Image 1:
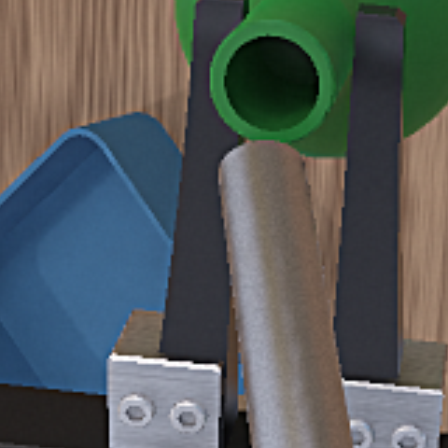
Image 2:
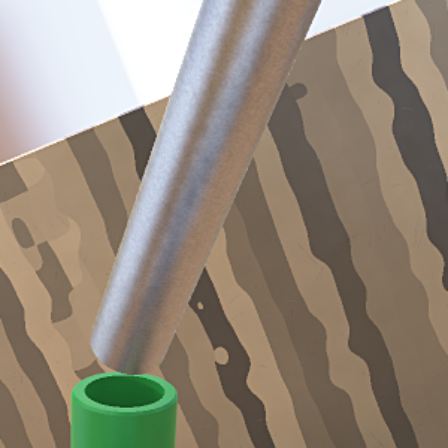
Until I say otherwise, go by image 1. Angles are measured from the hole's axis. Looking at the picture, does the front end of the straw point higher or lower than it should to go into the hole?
higher
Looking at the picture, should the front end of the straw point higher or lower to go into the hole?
lower
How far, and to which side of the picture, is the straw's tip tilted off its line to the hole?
12° to the left
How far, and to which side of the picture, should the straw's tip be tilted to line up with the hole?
12° to the right
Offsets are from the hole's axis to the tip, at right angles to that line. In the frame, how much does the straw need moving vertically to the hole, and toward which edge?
8.6 mm, toward the top edge
